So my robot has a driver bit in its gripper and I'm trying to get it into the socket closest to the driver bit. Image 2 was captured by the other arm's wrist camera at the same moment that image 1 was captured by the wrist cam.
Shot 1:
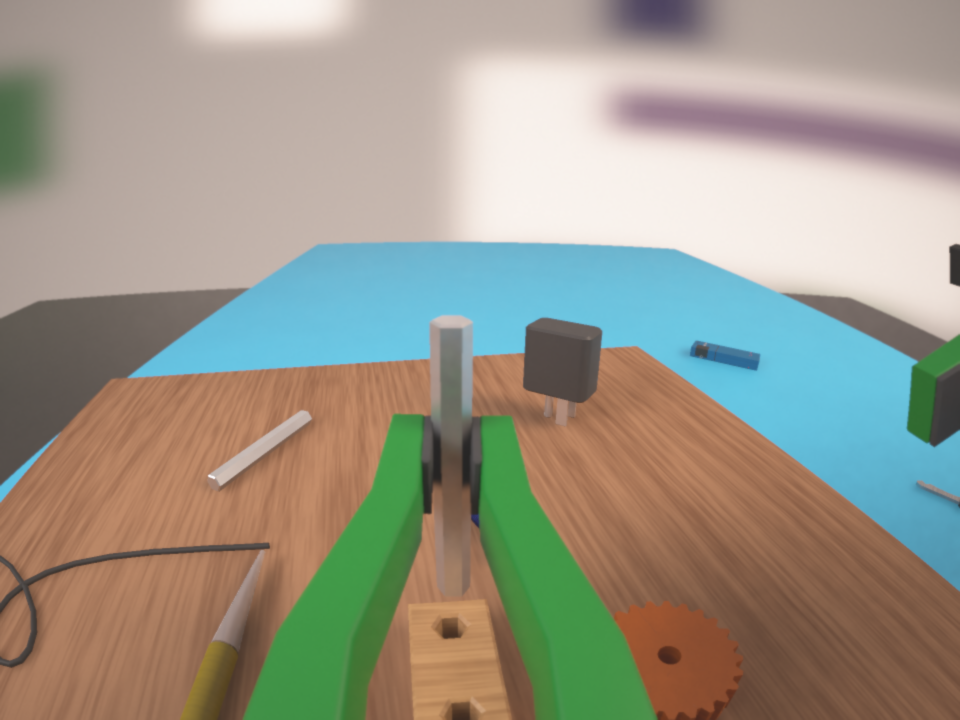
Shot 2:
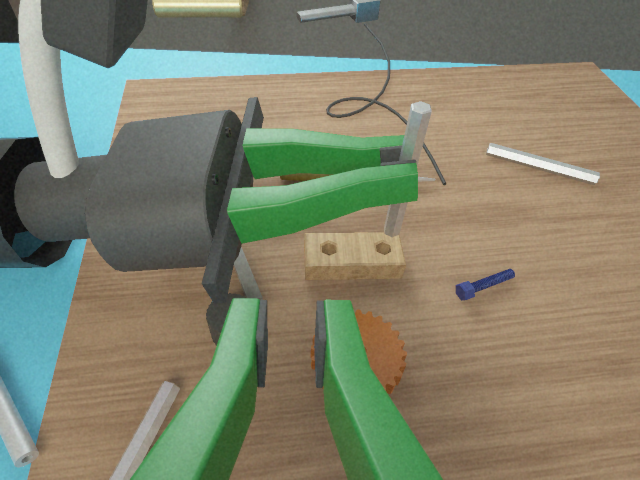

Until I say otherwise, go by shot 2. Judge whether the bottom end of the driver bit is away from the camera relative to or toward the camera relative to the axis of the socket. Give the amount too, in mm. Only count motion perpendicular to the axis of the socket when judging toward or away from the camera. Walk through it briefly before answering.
Shot 2: tip at (391, 231), socket at (383, 247)
Shot 1: tip at (453, 587), socket at (451, 625)
Let g be the gap along the axis, d the offset away from shot 2's camera, and s the offset to the right in shot 2
s ≈ 2.1 mm
In shot 2 it looks 9.2 mm out along the axis: 0.66 g + 0.75 d = 9.2
In shot 1 it looks 1.0 mm across the axis (right is positive): -0.97 d + 0.24 s = 1.0
Solving: g = 14.5 mm, d = -0.5 mm
Final answer: 0.5 mm toward
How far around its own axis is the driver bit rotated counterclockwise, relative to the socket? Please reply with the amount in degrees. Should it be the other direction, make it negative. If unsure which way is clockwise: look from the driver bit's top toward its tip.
-5
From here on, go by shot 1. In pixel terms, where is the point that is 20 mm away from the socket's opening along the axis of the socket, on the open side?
(449, 578)
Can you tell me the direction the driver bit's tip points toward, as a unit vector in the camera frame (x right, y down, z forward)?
[-0.02, 0.94, 0.35]
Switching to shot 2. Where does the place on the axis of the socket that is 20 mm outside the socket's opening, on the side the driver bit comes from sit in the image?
(389, 223)
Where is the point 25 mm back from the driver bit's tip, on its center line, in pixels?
(399, 198)
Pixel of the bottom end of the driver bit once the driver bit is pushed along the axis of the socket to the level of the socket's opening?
(387, 248)
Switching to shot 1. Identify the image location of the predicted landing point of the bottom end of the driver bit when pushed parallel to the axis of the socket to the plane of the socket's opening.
(454, 620)
